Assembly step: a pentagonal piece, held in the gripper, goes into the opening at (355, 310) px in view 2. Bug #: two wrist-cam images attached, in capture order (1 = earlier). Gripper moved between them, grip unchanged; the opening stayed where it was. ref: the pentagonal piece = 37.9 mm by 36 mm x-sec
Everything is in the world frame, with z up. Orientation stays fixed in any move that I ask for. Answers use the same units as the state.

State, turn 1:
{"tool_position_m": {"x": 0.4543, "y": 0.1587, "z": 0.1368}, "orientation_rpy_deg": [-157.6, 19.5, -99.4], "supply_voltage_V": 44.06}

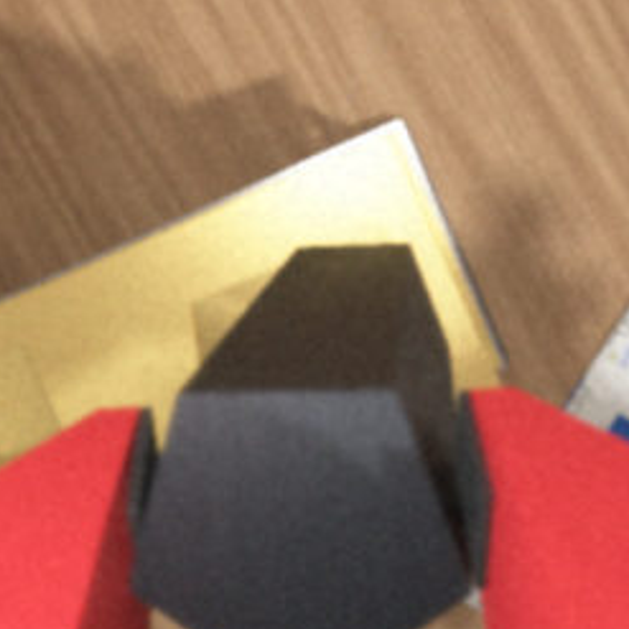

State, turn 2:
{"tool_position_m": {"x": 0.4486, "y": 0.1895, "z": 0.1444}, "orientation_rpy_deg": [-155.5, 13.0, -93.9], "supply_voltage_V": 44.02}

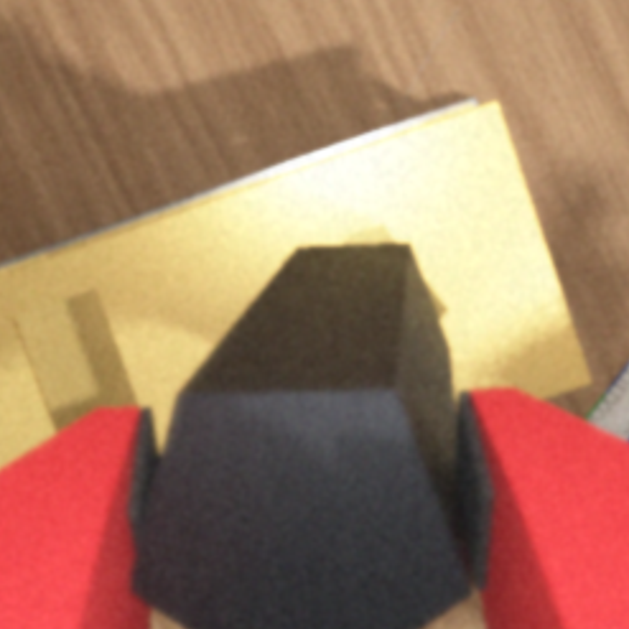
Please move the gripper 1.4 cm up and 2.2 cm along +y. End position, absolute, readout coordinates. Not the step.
{"x": 0.4486, "y": 0.2115, "z": 0.1584}
